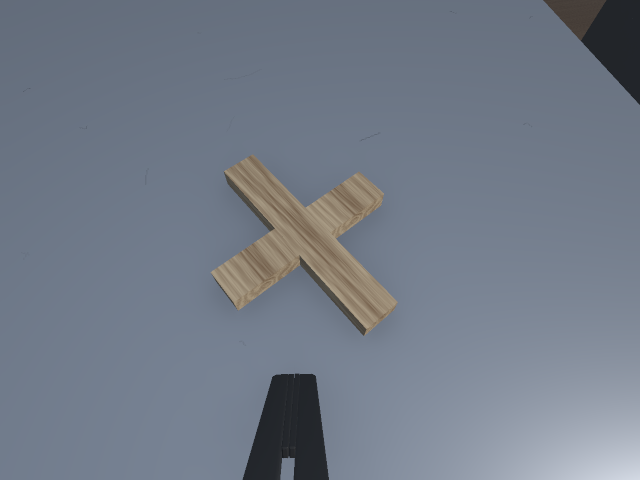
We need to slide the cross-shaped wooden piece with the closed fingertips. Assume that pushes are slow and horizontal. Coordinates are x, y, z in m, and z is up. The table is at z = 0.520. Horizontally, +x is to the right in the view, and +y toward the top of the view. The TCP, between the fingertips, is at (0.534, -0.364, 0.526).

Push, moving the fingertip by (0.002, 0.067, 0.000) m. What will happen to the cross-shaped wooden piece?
It slides along with almost no turn.

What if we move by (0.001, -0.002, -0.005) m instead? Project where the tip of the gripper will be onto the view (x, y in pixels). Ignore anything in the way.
(296, 384)

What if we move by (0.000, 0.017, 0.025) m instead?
(292, 321)

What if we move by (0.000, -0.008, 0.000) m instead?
(293, 397)
